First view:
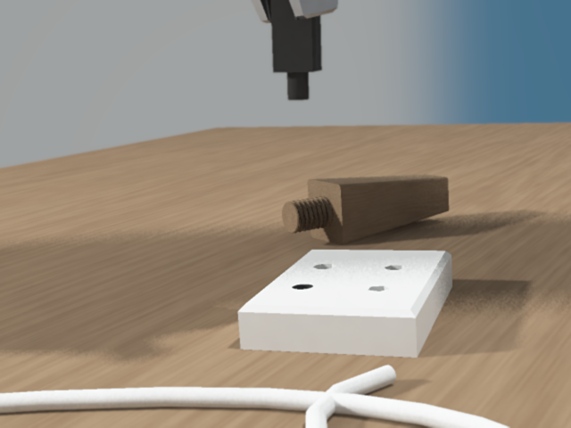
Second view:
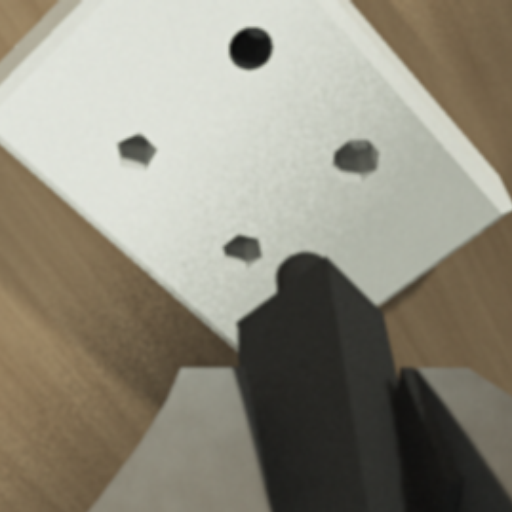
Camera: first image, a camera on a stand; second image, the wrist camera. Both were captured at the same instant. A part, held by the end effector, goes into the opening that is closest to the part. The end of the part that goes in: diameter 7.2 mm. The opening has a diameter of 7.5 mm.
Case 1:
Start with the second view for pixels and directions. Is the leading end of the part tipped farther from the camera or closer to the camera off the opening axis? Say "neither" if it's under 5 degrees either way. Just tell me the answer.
neither
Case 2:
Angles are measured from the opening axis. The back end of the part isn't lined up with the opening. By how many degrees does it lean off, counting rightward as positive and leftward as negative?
-2°
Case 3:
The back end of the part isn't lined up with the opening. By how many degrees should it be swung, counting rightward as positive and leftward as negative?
+2°
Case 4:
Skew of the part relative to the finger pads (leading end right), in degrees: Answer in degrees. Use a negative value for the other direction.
2
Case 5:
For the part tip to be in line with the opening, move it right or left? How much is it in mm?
left, 1 mm
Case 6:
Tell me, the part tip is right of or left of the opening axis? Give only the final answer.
right
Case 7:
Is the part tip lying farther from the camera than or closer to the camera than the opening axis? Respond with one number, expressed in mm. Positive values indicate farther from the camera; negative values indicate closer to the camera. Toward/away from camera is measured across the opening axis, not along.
4
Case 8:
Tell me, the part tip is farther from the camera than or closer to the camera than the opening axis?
farther
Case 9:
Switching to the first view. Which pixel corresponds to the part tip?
(298, 99)
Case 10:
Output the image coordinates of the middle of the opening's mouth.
(302, 286)
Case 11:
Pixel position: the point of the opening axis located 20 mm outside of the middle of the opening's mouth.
(299, 229)
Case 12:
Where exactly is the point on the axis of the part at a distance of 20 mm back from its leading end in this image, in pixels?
(296, 38)
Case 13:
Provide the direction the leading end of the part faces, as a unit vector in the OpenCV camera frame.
[0.03, 0.98, 0.20]
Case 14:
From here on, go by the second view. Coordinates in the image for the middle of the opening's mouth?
(250, 48)
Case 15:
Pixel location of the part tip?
(303, 274)
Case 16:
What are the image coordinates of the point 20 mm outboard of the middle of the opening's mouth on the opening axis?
(261, 100)
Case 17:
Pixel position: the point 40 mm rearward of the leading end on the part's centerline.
(334, 496)
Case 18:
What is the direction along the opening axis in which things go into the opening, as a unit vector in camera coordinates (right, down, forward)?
[0.00, -0.66, 0.75]
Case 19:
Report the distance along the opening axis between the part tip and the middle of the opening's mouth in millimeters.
63 mm
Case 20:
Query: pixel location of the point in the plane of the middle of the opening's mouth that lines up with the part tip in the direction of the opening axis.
(260, 70)
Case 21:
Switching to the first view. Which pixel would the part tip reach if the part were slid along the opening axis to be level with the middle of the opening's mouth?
(309, 283)
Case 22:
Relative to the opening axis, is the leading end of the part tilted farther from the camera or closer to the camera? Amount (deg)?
farther, 1 degree
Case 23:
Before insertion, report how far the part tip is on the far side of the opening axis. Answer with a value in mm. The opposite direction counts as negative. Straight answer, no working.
3
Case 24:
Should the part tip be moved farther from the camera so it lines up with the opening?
no
